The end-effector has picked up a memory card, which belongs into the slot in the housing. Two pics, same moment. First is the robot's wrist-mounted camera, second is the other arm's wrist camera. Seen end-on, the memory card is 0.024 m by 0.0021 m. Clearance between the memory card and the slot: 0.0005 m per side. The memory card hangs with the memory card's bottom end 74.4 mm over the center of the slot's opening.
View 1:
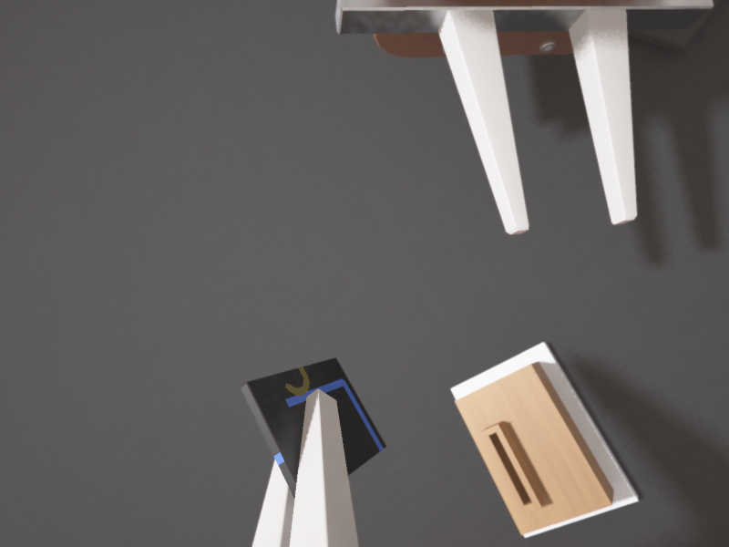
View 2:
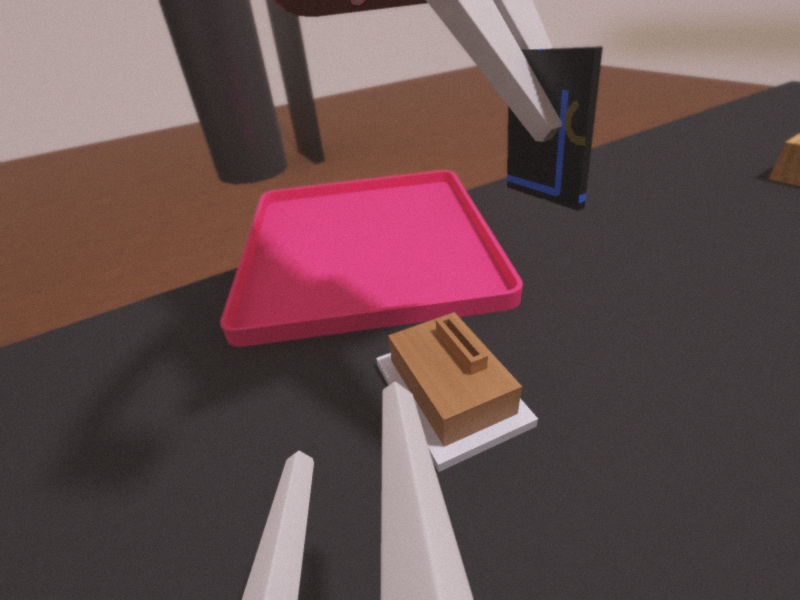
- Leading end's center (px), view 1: [357, 402]
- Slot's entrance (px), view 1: [509, 468]
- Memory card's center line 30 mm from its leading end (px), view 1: [279, 440]
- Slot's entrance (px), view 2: [460, 336]
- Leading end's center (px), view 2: [542, 197]
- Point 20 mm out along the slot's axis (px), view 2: [460, 297]
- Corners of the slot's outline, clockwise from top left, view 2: [442, 320], [448, 318], [479, 354], [473, 356]
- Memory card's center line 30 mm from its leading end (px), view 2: [550, 59]
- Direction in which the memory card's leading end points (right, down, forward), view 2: [0.12, 0.84, 0.53]
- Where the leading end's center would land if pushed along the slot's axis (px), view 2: [515, 396]
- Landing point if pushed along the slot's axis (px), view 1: [458, 375]

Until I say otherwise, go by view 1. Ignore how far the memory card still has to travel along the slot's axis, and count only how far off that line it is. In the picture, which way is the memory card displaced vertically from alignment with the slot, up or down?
Up

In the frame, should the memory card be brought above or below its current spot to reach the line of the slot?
Below

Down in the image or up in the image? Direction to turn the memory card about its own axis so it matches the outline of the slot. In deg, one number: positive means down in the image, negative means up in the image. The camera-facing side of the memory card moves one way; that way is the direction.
5

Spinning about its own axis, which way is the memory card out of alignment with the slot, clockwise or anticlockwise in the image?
It's out anticlockwise.

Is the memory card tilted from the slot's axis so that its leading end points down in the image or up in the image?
Up

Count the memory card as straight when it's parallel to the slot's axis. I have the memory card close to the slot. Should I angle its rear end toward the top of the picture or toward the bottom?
Top

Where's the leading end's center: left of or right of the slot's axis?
Left

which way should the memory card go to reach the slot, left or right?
right
